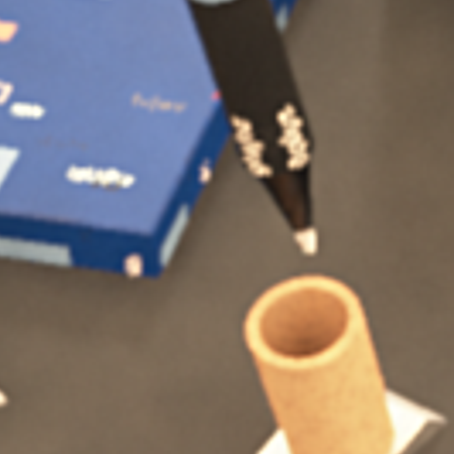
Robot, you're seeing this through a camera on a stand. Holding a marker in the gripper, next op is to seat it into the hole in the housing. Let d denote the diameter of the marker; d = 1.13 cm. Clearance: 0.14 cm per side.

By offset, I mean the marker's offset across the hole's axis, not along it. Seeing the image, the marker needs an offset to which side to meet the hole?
The left
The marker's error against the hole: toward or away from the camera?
Away
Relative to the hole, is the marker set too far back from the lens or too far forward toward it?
Too far back from the lens, 13.7 mm.
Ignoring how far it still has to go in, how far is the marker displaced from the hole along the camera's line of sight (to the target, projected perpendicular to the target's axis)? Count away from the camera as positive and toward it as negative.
+13.7 mm
